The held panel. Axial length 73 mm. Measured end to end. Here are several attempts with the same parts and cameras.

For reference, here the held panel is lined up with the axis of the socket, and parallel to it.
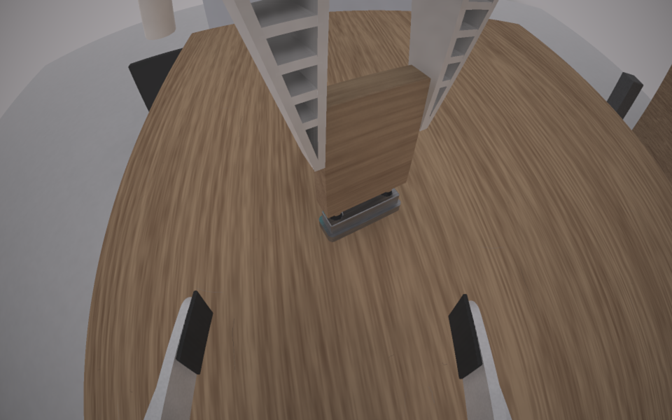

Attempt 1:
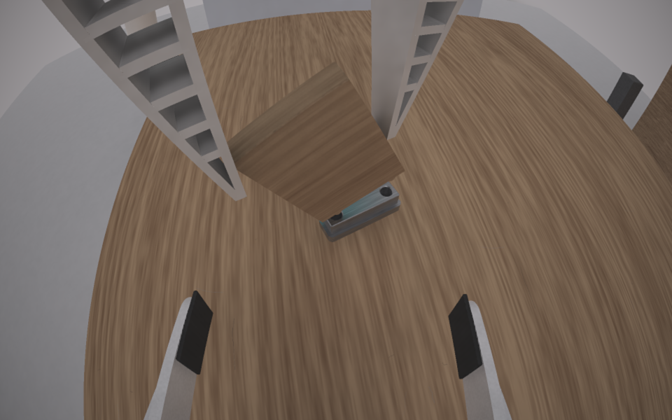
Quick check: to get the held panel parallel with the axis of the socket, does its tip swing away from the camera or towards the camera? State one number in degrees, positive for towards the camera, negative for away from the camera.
17
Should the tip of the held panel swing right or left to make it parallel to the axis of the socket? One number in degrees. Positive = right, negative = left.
-24
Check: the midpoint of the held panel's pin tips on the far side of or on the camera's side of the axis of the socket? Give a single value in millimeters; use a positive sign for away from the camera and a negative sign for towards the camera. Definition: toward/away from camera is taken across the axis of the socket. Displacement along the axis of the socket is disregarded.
-2.5
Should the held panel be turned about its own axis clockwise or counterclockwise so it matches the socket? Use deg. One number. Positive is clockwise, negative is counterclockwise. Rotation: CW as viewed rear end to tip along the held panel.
-8
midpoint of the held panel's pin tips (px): [363, 193]
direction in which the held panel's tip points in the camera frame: [0.44, 0.32, 0.84]

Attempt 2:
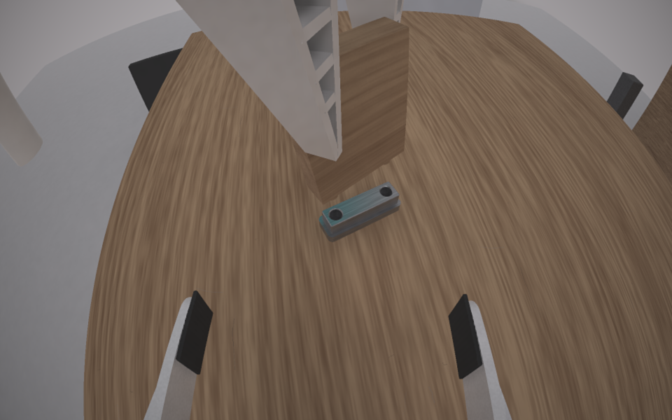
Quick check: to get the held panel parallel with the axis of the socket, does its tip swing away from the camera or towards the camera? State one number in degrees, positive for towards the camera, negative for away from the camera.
5
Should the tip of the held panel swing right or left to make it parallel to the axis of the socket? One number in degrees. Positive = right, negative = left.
-6
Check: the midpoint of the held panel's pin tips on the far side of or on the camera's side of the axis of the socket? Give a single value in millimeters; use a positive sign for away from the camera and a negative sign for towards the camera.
-1.7
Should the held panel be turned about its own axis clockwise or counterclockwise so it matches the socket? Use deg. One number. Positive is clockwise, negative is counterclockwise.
7
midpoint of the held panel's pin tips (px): [358, 177]
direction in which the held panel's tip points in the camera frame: [0.13, 0.51, 0.85]

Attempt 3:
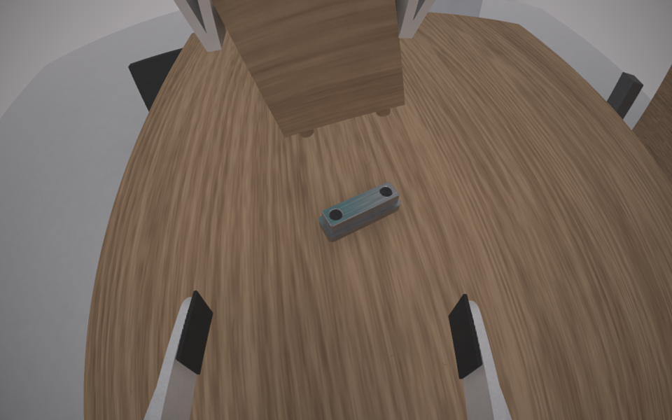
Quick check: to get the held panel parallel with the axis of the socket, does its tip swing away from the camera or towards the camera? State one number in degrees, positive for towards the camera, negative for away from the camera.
8
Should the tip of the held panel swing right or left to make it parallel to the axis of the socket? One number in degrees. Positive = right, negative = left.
-11
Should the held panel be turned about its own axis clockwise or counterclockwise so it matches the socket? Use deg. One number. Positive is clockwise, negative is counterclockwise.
-19
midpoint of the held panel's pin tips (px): [345, 122]
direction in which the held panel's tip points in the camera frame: [0.22, 0.45, 0.86]

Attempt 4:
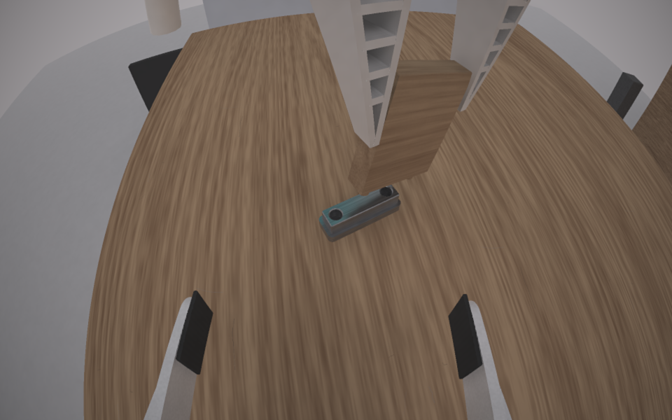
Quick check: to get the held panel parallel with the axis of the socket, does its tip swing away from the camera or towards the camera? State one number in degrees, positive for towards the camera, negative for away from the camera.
-6
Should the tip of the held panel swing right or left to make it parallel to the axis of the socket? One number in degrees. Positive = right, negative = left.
9
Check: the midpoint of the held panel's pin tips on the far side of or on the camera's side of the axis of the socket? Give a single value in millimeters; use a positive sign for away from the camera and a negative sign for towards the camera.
11.7
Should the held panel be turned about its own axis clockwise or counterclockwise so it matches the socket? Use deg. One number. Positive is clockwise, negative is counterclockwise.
2
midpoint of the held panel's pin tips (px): [386, 184]
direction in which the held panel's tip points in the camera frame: [-0.16, 0.62, 0.77]

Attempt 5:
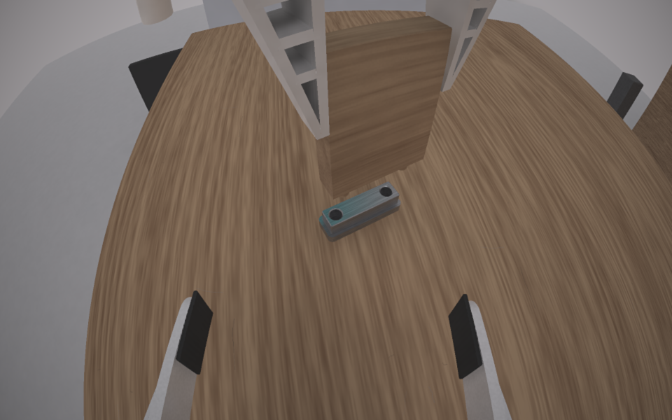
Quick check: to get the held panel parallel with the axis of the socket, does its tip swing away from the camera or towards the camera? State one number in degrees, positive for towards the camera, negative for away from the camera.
1
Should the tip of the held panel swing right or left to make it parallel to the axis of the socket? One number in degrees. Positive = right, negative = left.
-1
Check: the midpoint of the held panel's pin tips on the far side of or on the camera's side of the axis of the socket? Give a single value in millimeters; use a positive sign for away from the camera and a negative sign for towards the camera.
-5.7
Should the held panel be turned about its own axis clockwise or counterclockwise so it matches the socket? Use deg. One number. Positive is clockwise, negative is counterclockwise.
0
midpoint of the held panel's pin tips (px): [372, 179]
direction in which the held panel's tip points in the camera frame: [0.03, 0.56, 0.83]

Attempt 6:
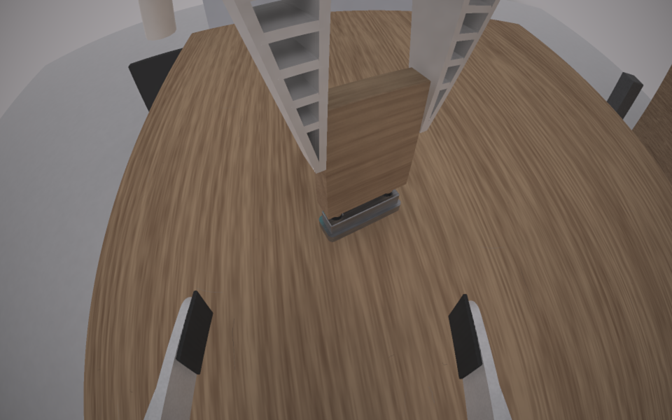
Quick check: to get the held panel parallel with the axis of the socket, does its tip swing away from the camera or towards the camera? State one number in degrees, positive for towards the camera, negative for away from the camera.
0
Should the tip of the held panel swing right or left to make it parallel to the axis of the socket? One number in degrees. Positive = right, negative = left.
0
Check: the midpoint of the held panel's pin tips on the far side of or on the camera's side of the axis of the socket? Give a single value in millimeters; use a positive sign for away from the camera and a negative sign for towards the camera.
0.2
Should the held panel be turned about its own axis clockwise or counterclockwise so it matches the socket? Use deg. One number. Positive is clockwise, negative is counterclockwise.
0
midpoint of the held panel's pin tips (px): [362, 200]
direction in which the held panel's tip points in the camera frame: [0.01, 0.57, 0.82]

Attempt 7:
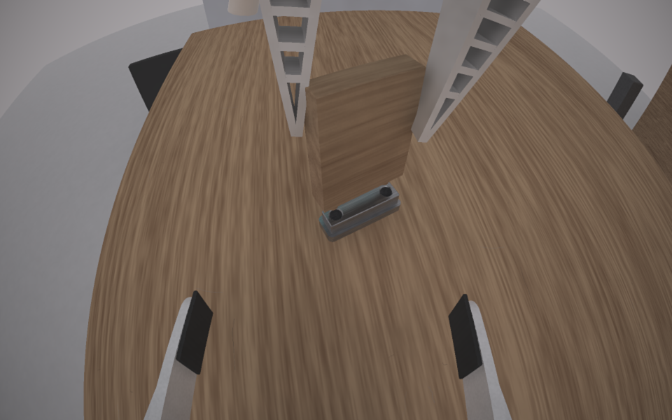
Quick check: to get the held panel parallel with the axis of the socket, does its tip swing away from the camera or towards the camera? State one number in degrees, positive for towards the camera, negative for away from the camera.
0
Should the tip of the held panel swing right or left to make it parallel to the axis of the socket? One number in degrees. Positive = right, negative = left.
0
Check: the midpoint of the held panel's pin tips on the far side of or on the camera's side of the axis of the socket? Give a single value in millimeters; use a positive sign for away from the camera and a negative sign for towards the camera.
1.0
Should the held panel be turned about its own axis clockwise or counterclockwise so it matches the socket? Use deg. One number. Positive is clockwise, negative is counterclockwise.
2
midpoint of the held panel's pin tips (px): [358, 193]
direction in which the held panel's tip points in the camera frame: [0.01, 0.57, 0.82]
